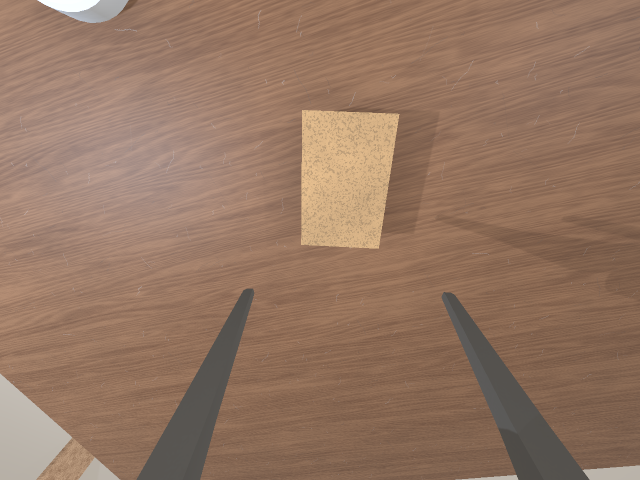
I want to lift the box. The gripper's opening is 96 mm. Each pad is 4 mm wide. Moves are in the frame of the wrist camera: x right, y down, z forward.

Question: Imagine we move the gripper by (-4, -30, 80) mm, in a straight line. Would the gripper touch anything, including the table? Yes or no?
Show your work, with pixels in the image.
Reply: Path of the gripper's tip: (346, 292) to (331, 236)
Height above the table: 132 mm to 47 mm
Nothing is in the way.
Answer: No

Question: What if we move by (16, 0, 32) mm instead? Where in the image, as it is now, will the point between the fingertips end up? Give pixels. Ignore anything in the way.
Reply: (365, 281)

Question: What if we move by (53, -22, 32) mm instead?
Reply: (422, 247)

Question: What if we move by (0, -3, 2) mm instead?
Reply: (346, 285)

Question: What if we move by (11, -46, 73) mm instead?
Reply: (349, 217)

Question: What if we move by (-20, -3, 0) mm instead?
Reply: (308, 285)

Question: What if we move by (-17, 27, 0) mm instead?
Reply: (314, 346)

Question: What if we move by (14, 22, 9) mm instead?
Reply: (371, 328)

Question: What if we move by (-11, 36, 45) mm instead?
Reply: (323, 329)
